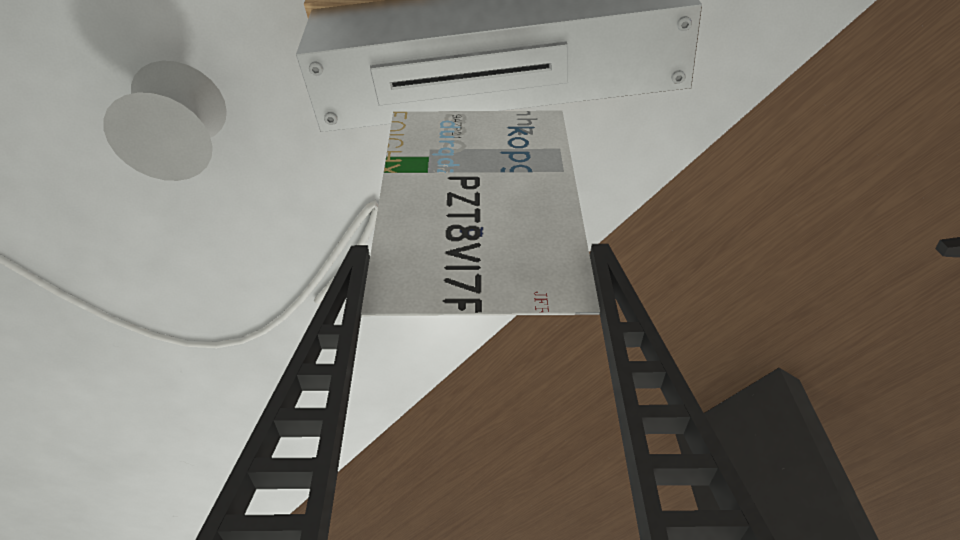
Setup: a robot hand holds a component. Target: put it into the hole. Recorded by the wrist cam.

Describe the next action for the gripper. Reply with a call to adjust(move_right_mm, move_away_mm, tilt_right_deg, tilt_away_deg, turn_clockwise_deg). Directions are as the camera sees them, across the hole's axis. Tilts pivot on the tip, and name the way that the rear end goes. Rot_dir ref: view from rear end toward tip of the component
adjust(-1.5, -0.6, 2, -1, -6)
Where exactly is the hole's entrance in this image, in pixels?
[470, 76]
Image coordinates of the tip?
[477, 111]
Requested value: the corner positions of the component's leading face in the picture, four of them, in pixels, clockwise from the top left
[397, 111], [558, 110], [557, 112], [397, 113]
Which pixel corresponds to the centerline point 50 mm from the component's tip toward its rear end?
[479, 212]
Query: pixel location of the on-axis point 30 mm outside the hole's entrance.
[474, 122]
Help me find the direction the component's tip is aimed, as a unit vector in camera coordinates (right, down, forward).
[-0.01, -0.70, 0.71]
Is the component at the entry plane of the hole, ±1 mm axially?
no
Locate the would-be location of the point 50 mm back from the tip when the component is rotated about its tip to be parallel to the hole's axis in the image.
[486, 208]
